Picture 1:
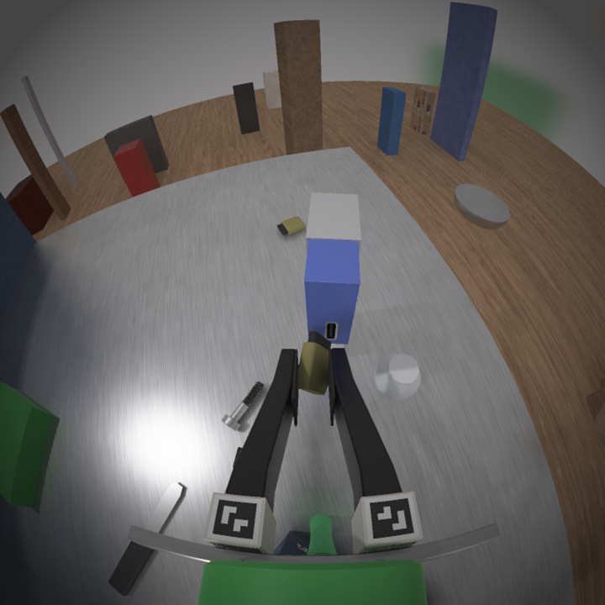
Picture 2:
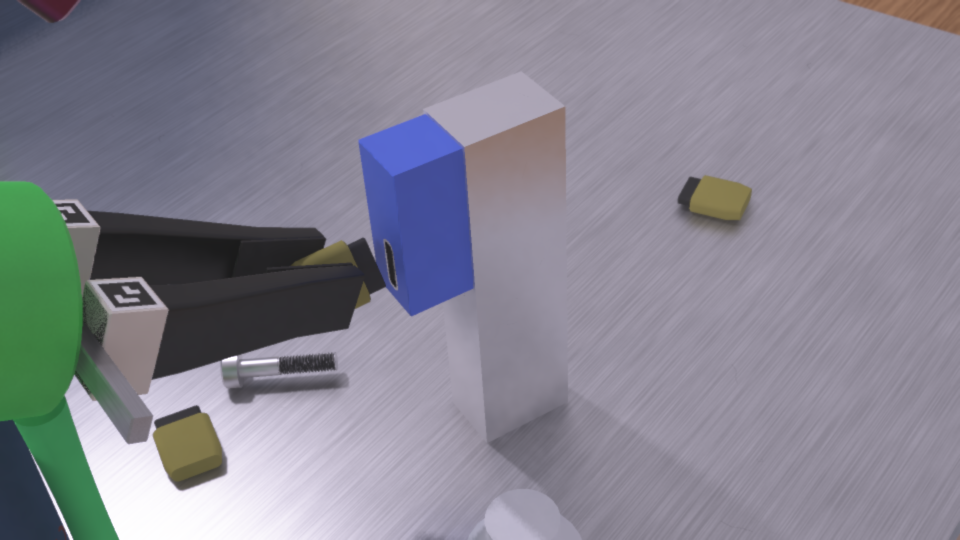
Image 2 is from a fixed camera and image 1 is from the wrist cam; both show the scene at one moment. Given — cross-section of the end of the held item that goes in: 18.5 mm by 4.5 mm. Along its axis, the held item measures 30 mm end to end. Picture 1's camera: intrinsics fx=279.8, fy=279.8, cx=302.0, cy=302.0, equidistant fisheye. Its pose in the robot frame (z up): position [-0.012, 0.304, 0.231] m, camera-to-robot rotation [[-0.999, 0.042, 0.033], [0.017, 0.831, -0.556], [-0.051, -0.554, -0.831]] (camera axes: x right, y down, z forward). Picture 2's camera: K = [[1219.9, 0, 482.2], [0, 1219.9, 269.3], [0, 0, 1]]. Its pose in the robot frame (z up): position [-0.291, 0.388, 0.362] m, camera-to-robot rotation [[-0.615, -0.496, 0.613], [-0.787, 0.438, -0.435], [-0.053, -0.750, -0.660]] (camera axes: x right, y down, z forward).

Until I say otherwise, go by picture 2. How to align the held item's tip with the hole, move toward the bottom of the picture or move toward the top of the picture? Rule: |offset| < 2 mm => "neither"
down
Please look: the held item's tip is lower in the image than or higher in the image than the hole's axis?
higher
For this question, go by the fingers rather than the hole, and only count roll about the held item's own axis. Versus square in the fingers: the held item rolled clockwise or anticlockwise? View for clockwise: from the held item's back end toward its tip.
anticlockwise
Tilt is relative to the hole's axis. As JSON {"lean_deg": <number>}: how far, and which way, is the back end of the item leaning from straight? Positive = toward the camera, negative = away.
{"lean_deg": -9.7}
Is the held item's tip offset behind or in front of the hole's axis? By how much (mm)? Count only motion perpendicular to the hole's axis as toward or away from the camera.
4.5 mm behind
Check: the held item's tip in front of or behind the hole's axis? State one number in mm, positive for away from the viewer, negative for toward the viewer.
4.5
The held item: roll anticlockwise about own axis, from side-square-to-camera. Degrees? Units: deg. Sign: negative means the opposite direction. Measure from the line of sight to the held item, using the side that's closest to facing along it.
-13.5
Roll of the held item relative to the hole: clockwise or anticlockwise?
anticlockwise
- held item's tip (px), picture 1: (320, 337)
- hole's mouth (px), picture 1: (331, 331)
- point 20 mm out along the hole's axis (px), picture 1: (329, 365)
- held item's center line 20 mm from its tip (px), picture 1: (314, 372)
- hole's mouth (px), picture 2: (390, 264)
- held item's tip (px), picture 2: (375, 262)
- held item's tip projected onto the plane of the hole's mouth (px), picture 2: (383, 258)
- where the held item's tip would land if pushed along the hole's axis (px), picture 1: (321, 331)
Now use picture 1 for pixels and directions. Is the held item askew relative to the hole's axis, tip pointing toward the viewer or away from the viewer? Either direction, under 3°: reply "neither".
toward
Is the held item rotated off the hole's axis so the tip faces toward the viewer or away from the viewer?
toward
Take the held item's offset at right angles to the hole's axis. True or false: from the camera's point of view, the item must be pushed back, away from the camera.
False
